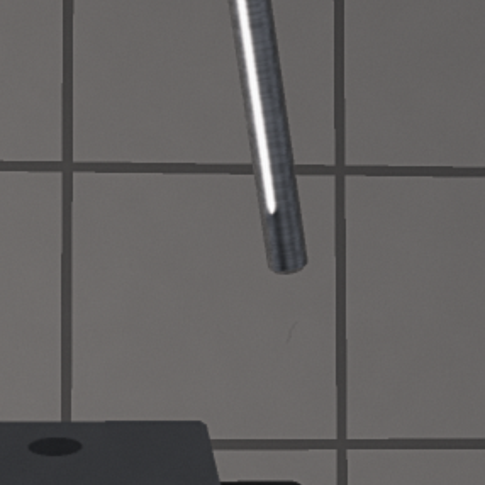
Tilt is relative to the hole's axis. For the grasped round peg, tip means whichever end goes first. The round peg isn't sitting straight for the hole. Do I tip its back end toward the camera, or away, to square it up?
Away

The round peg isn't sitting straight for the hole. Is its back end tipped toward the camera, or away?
Toward

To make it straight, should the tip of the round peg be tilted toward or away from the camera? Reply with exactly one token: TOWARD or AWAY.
TOWARD

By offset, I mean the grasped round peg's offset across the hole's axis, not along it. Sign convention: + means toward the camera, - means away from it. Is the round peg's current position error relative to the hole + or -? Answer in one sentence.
The error is -.

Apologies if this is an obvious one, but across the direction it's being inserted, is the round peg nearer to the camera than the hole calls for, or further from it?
further

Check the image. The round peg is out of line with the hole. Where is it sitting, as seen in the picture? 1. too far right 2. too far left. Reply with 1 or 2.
1

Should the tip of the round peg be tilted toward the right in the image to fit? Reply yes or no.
no

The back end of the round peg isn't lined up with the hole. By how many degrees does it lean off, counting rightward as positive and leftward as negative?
-10°

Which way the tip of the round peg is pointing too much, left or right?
It points too much to the right.
